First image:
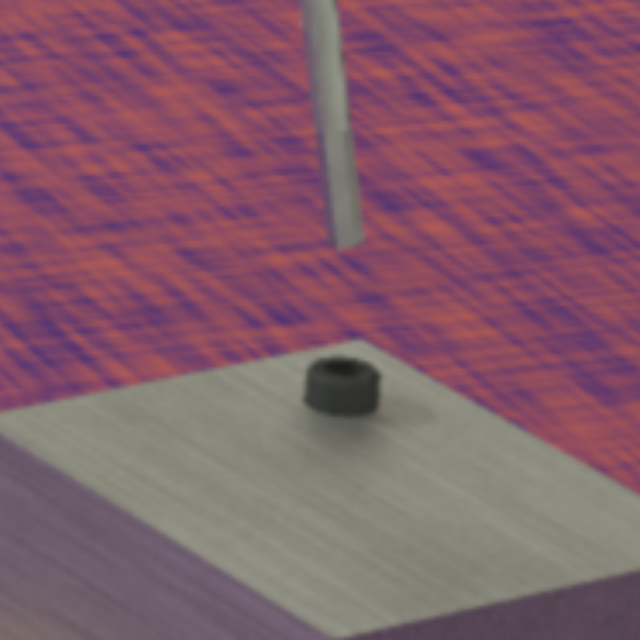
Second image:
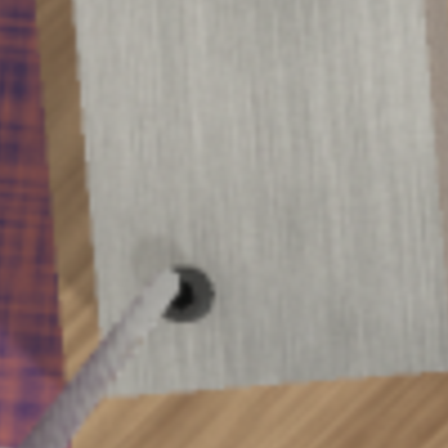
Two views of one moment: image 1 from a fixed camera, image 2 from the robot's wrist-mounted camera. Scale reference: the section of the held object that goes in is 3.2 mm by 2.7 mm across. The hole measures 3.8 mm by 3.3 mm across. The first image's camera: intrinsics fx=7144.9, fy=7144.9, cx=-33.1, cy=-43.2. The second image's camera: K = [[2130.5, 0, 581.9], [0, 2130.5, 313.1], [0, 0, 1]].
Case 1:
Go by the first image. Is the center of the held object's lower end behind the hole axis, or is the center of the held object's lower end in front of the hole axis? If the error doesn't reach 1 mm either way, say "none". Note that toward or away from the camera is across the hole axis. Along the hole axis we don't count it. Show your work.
The first image: leading end at (346, 245), hole at (343, 368)
The second image: leading end at (167, 281), hole at (179, 294)
Let g be the gap along the axis, d the offset away from the first image's camera, and s the offset to the right in the first image
s ≈ -0.6 mm
In the first image it looks 10.4 mm out along the axis: 0.93 g + 0.37 d = 10.4
In the second image it looks -1.4 mm across the axis (down is positive): 0.84 d - 0.55 s = -1.4
Solving: g = 12.0 mm, d = -2.1 mm
So: in front
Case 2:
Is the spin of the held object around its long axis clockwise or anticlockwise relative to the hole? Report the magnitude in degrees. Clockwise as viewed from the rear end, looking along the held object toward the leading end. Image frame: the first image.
Hard to tell from this view: somewhere between 23 degrees clockwise and 15 degrees anticlockwise. A closer look or another angle would help.
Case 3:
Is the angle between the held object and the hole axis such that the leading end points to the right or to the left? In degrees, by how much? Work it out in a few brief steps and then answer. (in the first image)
Leading end at (346, 245)
10 mm back along its center line: (333, 129)
If it were straight, that would be at (354, 134)
The difference has a component of 22.1 px to the left
At about 11.88 px/mm, that's 22.1 / 11.88 = 1.9 mm
Its rear end leans asin(1.9 / 10) = 11° that way, so its leading end points to the right
So: right, 11 degrees
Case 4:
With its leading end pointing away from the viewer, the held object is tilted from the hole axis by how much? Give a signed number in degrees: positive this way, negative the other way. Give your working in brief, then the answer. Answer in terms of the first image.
If it were straight, the held object would be seen about 69° from end-on
It's seen about 79° from end-on
Its rear end leans 79 - 69 = 10° away from the viewer, so its leading end points toward the viewer
So: -10
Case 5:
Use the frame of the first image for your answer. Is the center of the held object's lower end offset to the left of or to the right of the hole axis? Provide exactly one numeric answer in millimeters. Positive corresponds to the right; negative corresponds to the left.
-0.6
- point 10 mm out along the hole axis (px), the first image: (352, 259)
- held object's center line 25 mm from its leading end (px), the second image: (121, 342)
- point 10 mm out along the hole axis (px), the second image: (157, 294)
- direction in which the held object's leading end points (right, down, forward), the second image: [-0.01, -0.25, 0.97]
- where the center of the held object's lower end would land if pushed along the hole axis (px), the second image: (193, 282)
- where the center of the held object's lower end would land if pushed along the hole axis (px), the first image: (336, 377)
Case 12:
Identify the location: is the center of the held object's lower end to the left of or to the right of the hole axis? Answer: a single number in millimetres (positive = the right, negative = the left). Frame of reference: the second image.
+1.6
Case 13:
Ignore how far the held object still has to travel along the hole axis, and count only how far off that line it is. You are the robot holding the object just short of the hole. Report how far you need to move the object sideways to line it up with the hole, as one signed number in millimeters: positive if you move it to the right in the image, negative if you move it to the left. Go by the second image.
-1.6 mm
